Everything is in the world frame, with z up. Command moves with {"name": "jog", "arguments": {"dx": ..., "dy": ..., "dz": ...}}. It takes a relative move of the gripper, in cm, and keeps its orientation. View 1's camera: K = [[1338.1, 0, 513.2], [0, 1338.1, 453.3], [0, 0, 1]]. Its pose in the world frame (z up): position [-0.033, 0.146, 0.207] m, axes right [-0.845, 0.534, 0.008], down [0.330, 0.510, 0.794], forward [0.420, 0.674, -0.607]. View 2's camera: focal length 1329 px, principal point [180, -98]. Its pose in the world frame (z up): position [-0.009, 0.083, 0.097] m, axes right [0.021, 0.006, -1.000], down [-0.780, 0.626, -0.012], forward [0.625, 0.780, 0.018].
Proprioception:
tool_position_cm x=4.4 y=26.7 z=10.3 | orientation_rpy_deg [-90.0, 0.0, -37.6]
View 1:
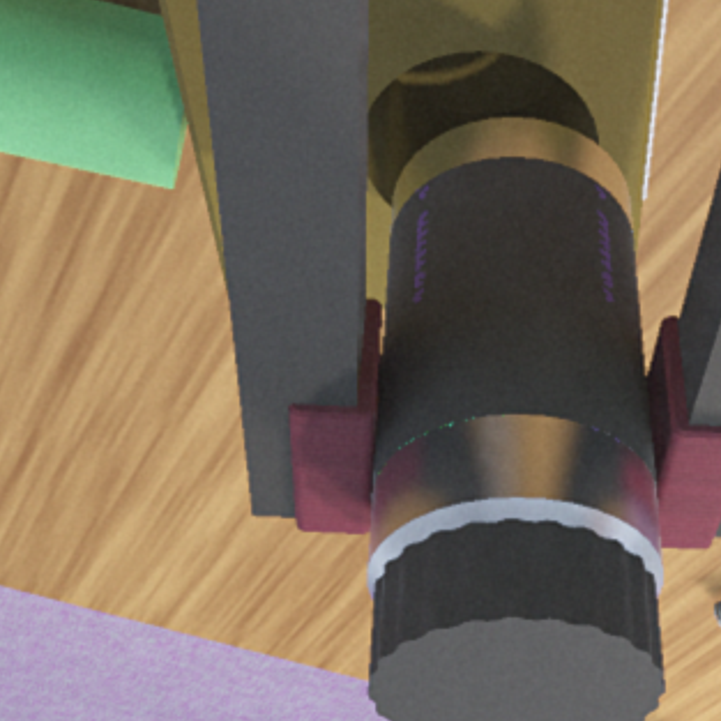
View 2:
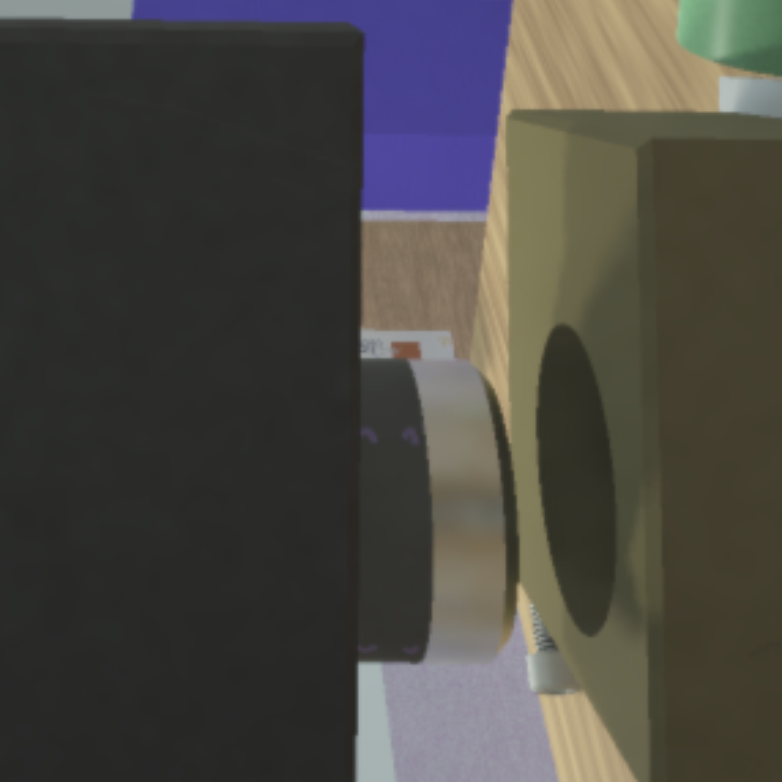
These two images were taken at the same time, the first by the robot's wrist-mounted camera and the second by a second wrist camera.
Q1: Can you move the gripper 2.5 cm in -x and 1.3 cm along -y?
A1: {"name": "jog", "arguments": {"dx": -2.5, "dy": -1.3, "dz": 0.0}}
